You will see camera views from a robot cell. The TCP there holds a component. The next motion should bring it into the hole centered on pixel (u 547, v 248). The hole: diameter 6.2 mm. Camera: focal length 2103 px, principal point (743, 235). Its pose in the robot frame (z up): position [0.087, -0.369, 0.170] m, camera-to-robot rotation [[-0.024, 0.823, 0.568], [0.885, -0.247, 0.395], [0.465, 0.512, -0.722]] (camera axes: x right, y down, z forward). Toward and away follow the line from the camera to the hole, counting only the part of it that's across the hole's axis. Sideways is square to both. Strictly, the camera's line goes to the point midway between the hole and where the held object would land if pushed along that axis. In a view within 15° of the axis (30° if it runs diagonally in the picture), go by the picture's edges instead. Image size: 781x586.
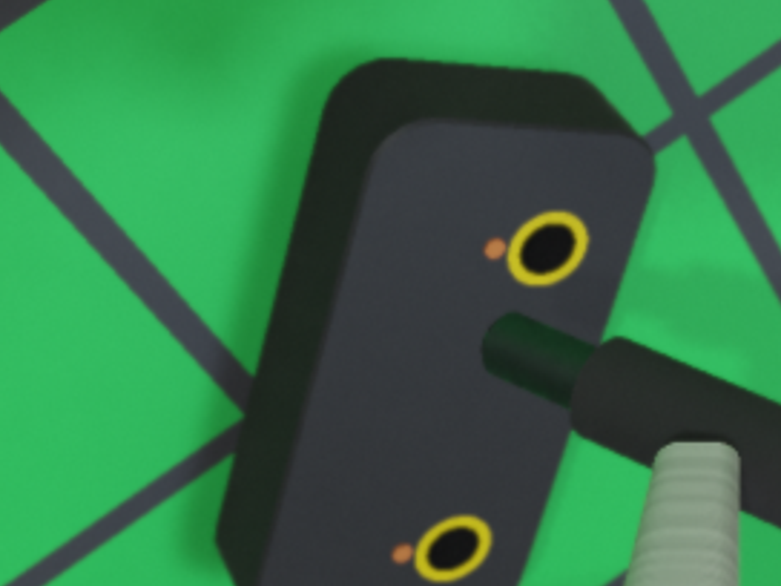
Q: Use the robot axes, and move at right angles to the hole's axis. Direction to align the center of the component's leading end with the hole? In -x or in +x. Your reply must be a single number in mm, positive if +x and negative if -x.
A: 13.9
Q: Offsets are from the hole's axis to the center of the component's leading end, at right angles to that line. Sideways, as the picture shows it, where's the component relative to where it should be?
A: Too far left
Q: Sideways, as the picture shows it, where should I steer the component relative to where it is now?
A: Further right
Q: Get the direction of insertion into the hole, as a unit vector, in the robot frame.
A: [0.00, 0.00, -1.00]
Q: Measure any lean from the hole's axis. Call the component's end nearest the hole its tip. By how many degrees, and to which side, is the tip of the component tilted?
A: 25° to the left
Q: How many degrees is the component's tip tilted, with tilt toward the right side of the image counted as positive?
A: -25°
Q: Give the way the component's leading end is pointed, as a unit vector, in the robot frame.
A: [0.03, -0.47, -0.88]
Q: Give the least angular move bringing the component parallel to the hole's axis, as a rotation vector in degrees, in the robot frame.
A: [28, 2, 0]
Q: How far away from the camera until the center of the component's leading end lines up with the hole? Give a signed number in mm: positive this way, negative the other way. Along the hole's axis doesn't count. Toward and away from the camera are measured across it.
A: 19.8
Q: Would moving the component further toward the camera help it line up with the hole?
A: No
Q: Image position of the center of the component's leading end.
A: (496, 339)
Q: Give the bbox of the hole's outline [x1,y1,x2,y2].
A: [518, 221, 576, 275]
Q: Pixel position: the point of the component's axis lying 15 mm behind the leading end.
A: (644, 405)
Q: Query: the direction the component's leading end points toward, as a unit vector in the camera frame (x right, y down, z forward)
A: [-0.82, -0.32, 0.47]
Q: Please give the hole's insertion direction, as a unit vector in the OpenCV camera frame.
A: [-0.47, -0.51, 0.72]
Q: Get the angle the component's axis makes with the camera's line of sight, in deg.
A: 57
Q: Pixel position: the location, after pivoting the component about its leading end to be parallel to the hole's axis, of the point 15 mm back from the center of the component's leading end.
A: (571, 447)
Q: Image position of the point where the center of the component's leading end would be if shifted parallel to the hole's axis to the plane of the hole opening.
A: (377, 168)
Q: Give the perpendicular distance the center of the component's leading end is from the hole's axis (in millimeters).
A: 21.5
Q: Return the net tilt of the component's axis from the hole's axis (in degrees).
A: 28
